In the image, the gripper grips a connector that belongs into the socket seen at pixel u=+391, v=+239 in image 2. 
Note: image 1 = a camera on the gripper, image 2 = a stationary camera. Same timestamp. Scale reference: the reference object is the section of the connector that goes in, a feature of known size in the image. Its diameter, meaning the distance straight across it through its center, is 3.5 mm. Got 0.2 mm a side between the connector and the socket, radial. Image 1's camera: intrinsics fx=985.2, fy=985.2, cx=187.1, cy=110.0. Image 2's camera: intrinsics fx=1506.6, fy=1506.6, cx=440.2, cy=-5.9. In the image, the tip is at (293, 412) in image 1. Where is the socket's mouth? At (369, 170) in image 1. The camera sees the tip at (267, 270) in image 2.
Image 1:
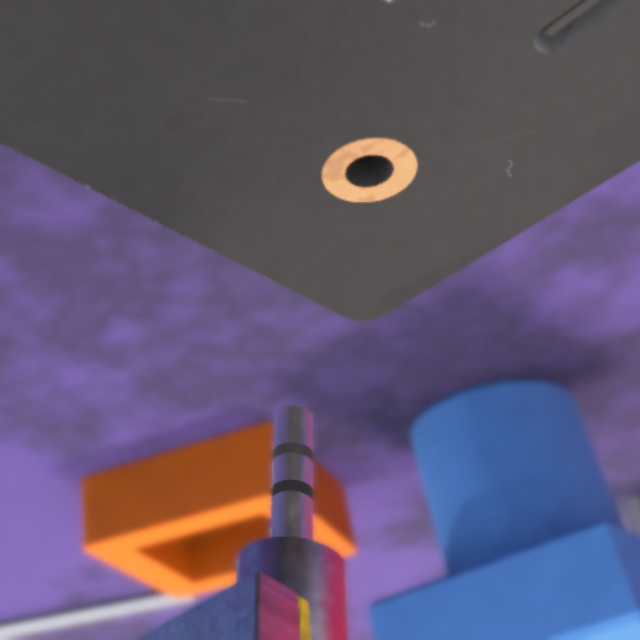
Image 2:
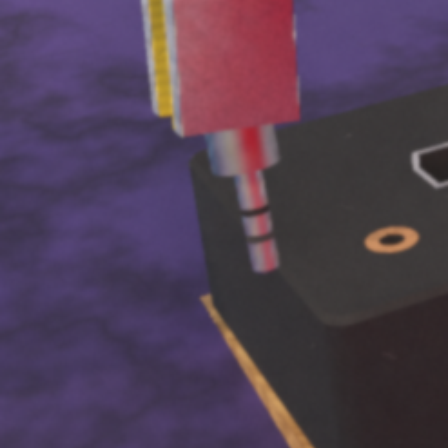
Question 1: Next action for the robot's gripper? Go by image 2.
Tilt the connector's tail end 3 degrees to the right and 9 degrees toward the viewer, pivoting on its tip. Move the connector 16.9 mm to the right and 17.7 mm away from the viewer. Then push it straight in.
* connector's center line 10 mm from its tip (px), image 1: (292, 517)
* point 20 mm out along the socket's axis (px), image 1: (418, 403)
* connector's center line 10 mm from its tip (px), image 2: (252, 195)
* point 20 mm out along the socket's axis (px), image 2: (375, 108)
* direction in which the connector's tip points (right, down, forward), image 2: [0.17, 0.97, 0.16]
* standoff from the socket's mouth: 7.3 mm
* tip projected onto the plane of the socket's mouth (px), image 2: (275, 320)
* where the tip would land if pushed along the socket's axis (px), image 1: (285, 342)
